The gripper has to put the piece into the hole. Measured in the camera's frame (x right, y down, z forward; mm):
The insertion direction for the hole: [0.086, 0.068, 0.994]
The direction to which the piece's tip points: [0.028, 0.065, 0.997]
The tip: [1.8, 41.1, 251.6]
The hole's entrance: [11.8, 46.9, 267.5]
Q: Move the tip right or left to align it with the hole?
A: right

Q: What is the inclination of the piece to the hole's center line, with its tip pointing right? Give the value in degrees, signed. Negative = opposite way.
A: -3

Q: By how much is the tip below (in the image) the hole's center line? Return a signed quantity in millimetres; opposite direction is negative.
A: -4.7
